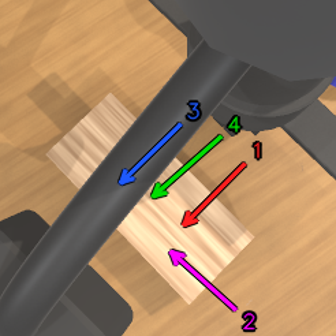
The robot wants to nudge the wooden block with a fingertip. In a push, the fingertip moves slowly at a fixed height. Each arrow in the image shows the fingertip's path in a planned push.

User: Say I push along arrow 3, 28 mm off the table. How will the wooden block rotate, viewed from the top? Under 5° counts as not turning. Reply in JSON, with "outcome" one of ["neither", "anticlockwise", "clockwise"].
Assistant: {"outcome": "anticlockwise"}
